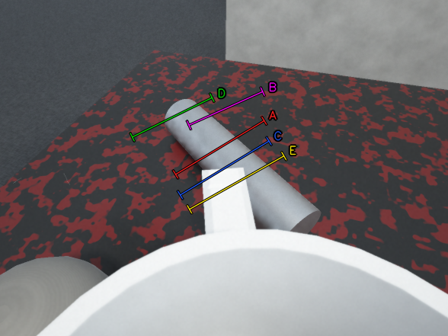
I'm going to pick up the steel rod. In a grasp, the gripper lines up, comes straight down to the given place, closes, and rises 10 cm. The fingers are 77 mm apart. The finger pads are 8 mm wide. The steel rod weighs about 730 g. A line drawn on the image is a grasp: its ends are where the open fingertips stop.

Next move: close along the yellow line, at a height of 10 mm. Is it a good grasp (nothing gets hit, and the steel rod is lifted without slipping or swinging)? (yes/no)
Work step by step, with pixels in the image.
Open fingertips: (189, 209) and (283, 156)
Way in: clear.
The fingers overlap it by 21 mm from their tips.
Width at the pads: 30 mm
Once gripped, the pads press on it head-on.
Weight: about 730 g
Center of mass: (229, 162), 12 mm horizontally from the middle of where it's gripped
The pads can hold that.
Answer: yes
